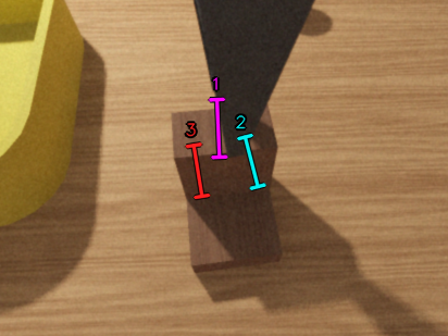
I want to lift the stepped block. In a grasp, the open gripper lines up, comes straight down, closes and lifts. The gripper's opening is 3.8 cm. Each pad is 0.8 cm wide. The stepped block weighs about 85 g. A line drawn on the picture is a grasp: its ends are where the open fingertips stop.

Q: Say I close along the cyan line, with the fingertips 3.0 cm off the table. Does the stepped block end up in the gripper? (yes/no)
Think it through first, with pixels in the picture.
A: Open fingertips: (245, 137) and (257, 186)
Way in: clear.
The fingers overlap it by 3.3 cm from their tips.
Width at the pads: 3.0 cm
Once gripped, the pads press on it head-on.
Weight: about 85 g
Center of mass: (227, 182), 2.0 cm horizontally from the middle of where it's gripped
The pads can hold that.
Answer: yes
